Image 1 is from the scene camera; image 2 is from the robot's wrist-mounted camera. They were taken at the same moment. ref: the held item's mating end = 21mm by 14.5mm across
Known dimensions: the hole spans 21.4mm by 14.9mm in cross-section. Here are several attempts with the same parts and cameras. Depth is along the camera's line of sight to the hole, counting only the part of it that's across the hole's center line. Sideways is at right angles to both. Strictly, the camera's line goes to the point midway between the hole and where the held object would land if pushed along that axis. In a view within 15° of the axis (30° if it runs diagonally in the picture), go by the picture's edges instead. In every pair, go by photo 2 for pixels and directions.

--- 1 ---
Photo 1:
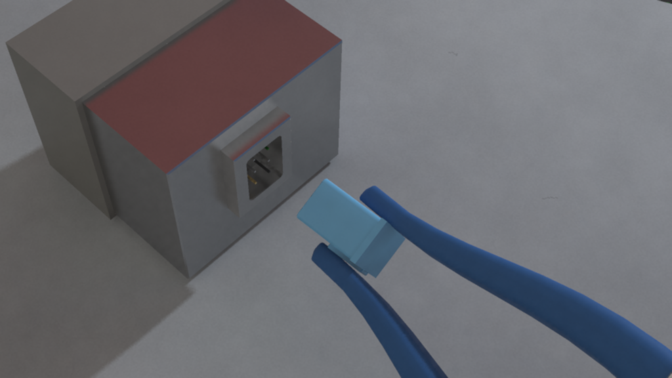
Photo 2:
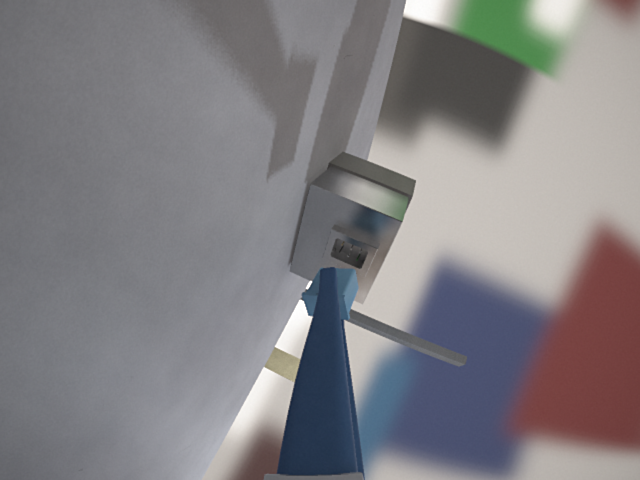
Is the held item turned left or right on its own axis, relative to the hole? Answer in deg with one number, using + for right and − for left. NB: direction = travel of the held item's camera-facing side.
-26.6
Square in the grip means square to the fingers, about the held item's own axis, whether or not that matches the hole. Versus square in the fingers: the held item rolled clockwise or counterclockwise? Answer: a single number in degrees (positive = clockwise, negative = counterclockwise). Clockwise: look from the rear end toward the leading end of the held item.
-0.1
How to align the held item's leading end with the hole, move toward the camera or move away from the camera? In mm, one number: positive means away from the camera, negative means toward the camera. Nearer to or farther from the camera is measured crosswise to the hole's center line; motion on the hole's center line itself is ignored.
-1.2
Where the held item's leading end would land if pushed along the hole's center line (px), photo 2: x=350, y=256

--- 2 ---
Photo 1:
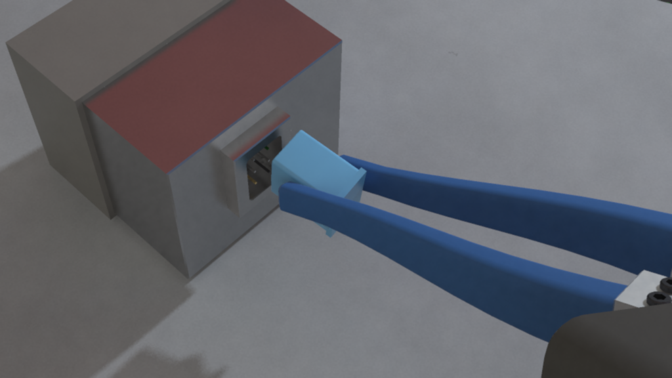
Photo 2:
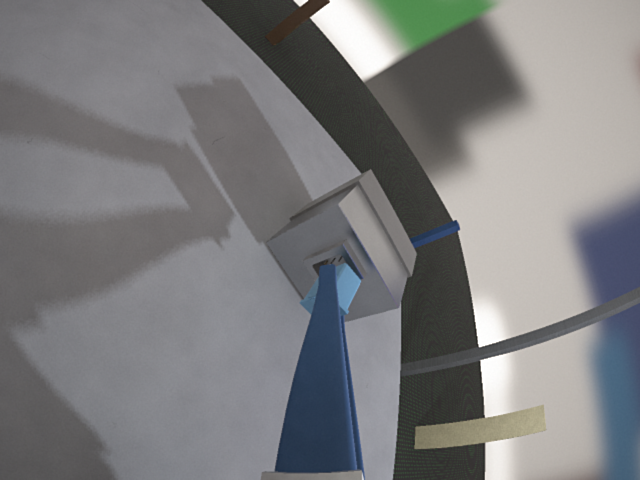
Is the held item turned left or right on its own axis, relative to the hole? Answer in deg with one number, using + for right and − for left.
-5.2
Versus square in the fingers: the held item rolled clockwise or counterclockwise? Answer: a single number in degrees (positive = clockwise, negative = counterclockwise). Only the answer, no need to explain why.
-28.4
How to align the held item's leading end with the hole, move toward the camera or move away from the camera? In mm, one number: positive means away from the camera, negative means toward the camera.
3.4
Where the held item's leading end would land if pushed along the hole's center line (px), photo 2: x=343, y=271

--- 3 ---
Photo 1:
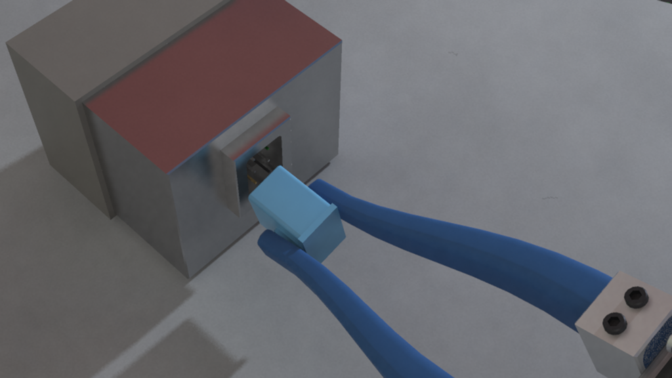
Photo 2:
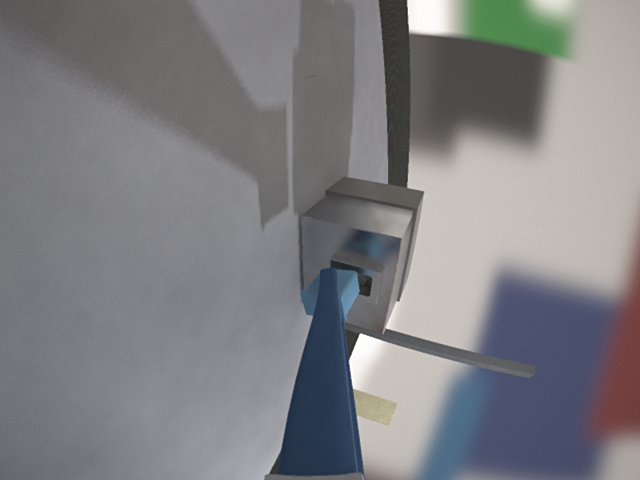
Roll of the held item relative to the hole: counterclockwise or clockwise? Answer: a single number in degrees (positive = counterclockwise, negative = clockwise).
12.3
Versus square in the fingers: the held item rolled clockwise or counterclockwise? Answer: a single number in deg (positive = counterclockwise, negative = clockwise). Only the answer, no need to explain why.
0.0
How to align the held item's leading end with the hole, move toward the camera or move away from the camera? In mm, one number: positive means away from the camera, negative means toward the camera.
0.7
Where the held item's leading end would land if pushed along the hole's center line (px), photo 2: x=344, y=275

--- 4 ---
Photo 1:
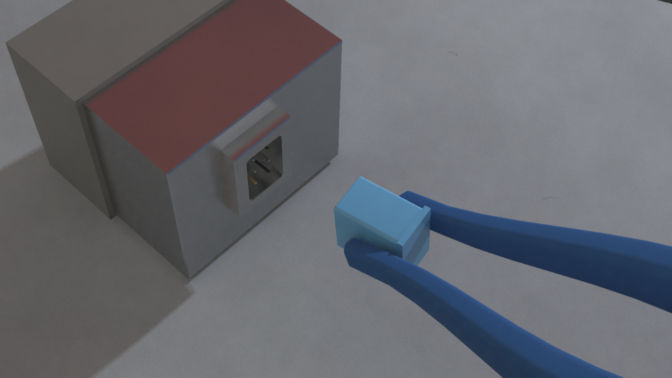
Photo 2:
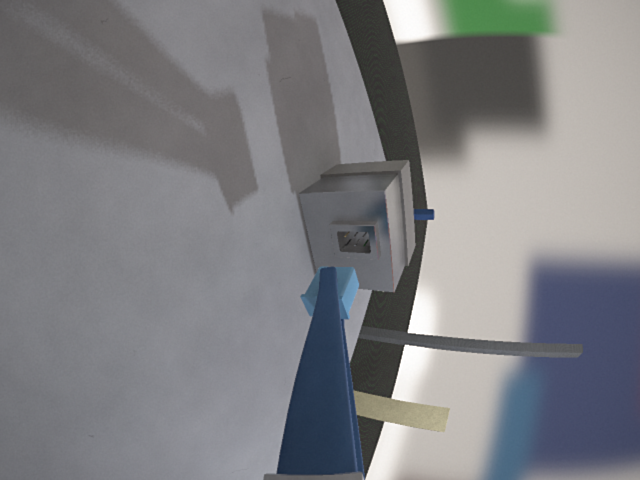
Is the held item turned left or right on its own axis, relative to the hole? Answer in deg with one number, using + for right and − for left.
-3.0
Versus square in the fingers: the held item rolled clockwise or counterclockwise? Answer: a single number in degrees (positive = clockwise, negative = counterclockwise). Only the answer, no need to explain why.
-3.2
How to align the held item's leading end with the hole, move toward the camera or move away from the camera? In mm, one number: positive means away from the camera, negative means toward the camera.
-3.1
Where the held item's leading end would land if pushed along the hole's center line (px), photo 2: x=357, y=250

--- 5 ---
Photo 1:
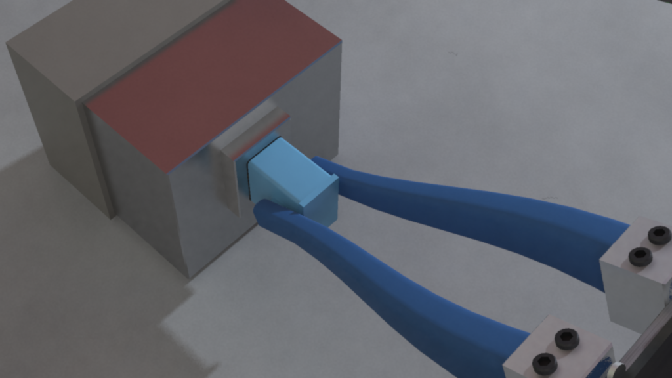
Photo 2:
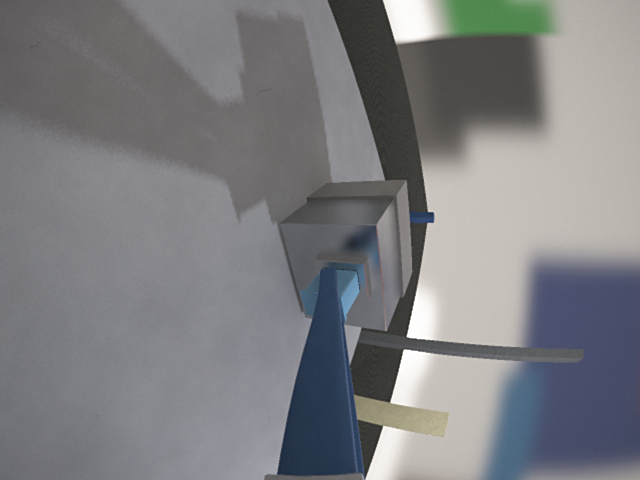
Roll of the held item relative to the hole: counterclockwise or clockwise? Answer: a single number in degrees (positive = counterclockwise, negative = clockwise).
0.0
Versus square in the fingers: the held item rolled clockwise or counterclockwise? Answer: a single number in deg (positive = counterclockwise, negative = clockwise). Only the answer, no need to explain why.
0.0
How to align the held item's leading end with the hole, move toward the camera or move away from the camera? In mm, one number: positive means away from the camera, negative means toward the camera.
0.0
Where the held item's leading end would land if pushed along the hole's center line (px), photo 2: x=340, y=280
